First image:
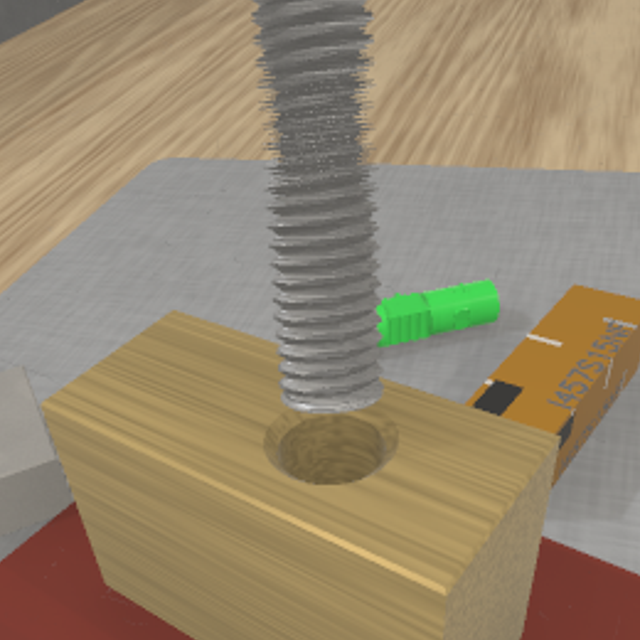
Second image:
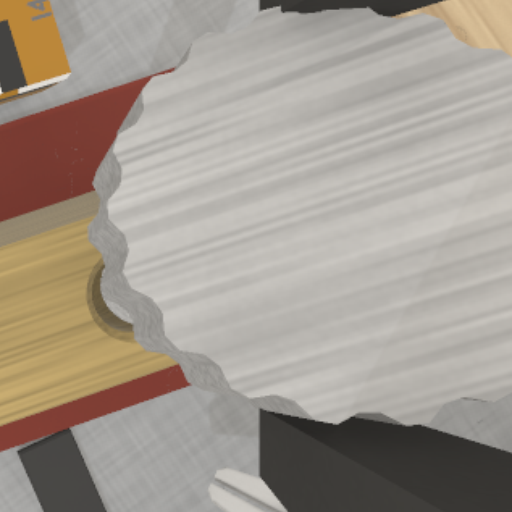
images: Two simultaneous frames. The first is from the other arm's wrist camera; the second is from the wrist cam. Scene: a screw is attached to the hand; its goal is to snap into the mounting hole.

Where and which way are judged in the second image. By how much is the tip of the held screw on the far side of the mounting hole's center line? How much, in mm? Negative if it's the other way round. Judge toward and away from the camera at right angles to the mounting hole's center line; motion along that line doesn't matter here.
-2.2

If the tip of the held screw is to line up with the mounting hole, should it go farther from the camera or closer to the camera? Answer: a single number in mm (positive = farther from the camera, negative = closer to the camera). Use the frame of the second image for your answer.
2.2

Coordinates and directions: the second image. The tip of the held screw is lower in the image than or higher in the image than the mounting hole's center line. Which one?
higher

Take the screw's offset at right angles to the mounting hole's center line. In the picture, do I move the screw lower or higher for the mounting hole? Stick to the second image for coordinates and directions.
Move it lower in the picture.

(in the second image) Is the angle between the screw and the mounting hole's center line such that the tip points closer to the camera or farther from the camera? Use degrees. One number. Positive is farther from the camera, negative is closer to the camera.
17

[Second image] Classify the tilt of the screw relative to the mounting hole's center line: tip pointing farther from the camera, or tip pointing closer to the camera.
farther

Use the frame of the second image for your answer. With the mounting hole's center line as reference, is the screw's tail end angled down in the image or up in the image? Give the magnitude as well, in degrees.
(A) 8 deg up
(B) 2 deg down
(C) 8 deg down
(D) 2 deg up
A

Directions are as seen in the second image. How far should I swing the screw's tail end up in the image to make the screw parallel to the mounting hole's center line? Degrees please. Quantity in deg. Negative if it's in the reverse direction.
-8
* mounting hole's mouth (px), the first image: [330, 438]
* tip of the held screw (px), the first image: [331, 397]
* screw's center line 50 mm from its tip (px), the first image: [312, 25]
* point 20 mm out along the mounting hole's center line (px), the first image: [324, 328]
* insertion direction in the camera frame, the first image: [0.12, 0.74, 0.66]
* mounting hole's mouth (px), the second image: [135, 293]
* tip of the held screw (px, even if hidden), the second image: [140, 287]
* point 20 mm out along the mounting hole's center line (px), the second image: [188, 305]
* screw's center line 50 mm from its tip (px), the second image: [222, 251]
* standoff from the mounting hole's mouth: 5.9 mm
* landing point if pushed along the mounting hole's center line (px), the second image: [126, 284]
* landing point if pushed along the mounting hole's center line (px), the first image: [333, 427]

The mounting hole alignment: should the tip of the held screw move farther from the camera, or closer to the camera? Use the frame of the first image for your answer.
closer
